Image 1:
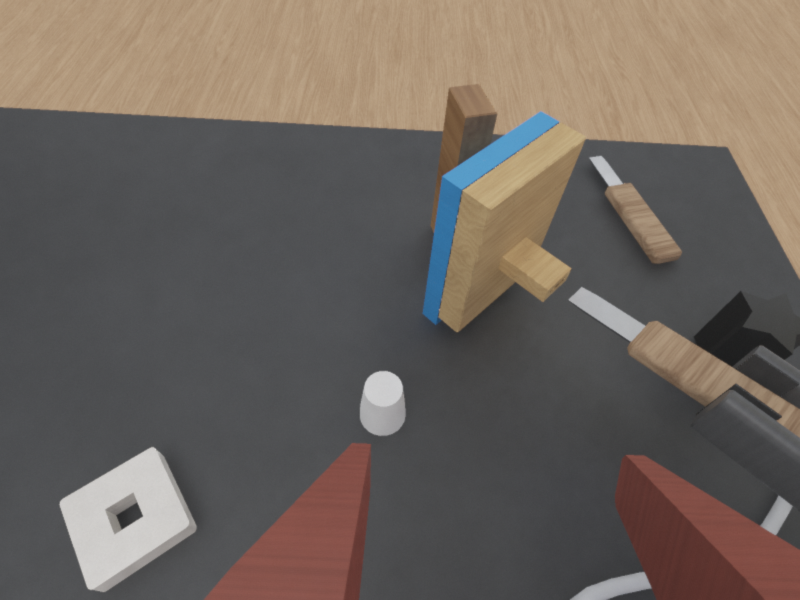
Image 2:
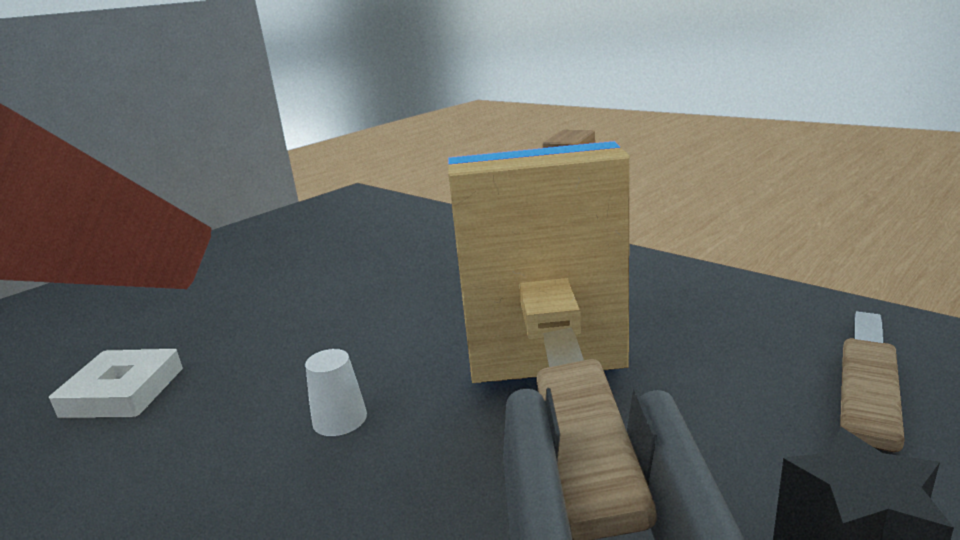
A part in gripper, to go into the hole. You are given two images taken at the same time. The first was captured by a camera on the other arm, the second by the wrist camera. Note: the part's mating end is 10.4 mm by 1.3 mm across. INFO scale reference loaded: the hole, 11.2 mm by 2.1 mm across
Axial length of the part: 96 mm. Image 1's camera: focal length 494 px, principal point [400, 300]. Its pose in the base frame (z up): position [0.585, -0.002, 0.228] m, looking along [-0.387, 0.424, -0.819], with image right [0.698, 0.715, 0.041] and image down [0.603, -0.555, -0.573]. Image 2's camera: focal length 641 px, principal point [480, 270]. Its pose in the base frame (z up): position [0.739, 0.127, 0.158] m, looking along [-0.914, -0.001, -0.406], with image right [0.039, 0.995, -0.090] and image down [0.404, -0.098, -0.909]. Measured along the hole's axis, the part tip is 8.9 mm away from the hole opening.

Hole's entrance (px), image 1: [557, 285]
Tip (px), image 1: [575, 293]
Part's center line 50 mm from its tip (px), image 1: [680, 361]
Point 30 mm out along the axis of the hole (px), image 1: [613, 325]
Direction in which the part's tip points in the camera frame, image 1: [-0.67, -0.55, 0.50]
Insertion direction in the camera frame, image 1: [-0.70, -0.60, 0.39]
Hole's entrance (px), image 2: [554, 324]
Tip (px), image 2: [557, 331]
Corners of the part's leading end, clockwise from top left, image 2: [543, 333], [571, 327], [571, 329], [543, 334]
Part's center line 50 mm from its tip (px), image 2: [577, 405]
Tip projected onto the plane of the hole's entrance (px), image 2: [553, 318]
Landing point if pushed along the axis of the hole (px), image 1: [558, 282]
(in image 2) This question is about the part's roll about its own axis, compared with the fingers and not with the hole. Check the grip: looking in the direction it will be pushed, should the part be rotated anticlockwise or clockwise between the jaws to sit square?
It should be rotated clockwise between the jaws.
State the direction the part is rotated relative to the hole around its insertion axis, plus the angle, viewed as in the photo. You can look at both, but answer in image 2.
counterclockwise, 8°
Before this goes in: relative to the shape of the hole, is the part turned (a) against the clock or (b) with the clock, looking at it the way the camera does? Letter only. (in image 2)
a
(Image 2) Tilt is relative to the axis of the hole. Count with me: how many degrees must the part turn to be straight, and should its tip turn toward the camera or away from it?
7 degrees, toward the camera.
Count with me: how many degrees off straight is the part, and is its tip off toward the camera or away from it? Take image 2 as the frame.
7 degrees, away from the camera.
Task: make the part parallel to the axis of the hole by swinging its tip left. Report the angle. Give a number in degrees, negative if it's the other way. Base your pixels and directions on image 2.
1
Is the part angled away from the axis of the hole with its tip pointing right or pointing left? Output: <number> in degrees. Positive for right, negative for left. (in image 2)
1
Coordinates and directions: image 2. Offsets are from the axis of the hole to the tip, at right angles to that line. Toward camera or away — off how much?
2.3 mm toward the camera.
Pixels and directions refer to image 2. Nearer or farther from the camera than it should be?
nearer
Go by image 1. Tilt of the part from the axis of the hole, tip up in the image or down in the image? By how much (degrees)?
Down, 3°
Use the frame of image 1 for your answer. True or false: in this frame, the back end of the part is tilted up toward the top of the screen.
True
